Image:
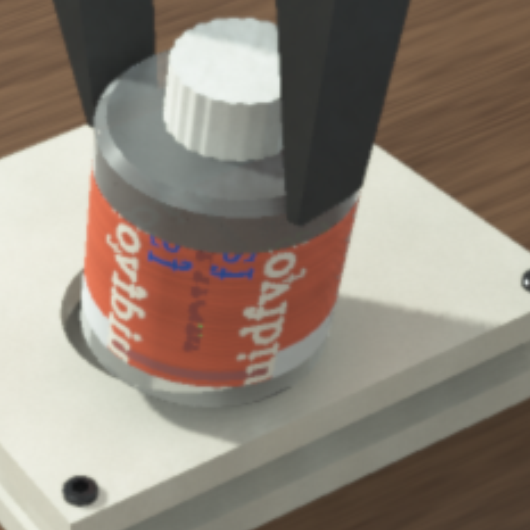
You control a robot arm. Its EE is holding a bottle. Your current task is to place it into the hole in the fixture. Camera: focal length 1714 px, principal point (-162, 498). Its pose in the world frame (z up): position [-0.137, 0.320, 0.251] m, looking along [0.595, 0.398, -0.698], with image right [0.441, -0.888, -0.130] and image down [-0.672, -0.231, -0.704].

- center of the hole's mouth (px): (188, 307)
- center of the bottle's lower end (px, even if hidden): (202, 325)
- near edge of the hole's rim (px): (186, 392)
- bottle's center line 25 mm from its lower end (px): (216, 228)
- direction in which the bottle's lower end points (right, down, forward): [0.06, 0.64, 0.77]
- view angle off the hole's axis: 51°
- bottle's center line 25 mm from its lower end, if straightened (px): (205, 221)
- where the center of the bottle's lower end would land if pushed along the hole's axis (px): (202, 346)
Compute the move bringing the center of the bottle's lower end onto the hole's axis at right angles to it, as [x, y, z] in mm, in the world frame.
[10.8, 6.4, 0.0]
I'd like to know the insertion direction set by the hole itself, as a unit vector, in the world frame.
[0.00, 0.00, -1.00]
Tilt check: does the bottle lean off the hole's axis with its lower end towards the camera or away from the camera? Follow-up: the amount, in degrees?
5° away
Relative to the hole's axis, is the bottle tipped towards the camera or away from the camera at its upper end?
towards
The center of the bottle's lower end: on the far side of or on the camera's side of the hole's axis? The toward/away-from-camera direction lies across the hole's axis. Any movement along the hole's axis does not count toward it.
camera's side
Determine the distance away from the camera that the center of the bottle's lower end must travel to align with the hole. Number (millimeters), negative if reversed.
12.2
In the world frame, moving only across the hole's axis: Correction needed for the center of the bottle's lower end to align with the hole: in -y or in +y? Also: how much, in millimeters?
6.4 mm +y
